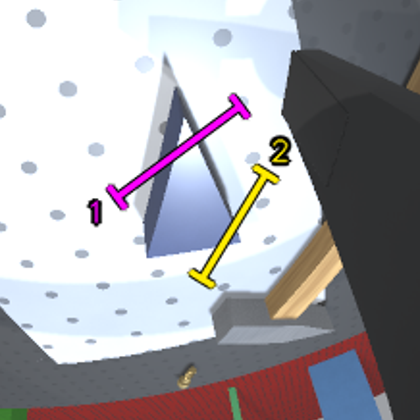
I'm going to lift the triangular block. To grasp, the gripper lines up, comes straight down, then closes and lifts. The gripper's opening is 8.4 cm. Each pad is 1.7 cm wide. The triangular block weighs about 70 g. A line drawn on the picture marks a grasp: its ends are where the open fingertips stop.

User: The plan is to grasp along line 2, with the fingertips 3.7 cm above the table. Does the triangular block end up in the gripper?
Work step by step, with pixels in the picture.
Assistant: Open fingertips: [202, 278] and [265, 174]
Way in: clear.
Between the pads: nothing. They close 0.7 cm short of it.
Answer: No
